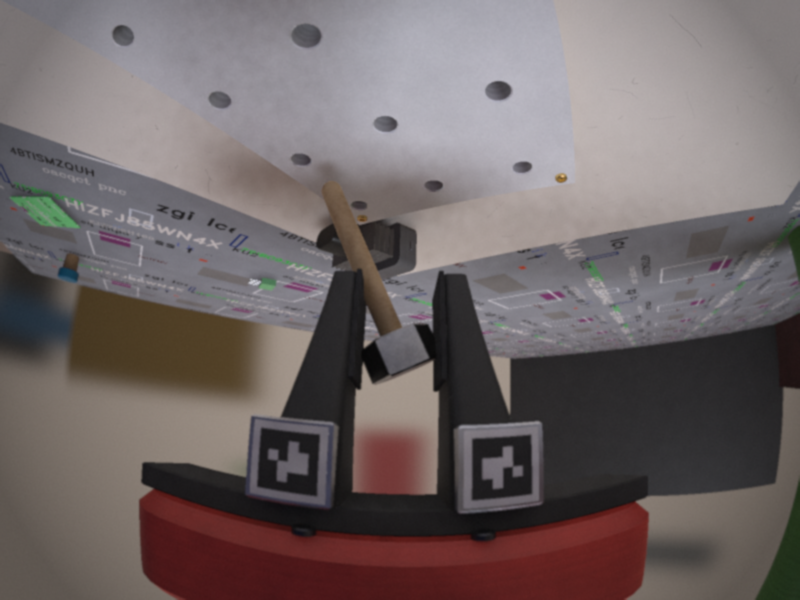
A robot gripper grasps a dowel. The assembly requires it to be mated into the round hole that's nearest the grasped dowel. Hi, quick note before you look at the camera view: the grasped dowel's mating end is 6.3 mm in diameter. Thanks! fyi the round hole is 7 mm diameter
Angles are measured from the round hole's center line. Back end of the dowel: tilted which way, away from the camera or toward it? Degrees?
Toward the camera, 10°

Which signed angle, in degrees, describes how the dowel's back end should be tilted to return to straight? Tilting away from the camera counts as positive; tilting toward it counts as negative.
+10°

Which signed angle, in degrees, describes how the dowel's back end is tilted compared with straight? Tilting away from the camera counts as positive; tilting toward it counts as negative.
-10°

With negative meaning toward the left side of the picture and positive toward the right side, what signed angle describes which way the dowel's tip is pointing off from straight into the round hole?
-23°

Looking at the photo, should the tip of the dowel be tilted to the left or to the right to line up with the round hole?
To the right.

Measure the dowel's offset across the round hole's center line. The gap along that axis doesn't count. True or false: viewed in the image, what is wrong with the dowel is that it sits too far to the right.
True

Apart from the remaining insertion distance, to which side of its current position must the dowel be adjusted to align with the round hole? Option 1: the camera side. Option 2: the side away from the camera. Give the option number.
2

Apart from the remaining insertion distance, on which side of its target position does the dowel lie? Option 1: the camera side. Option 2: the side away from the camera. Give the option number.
1

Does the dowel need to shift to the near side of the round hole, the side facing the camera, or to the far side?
far
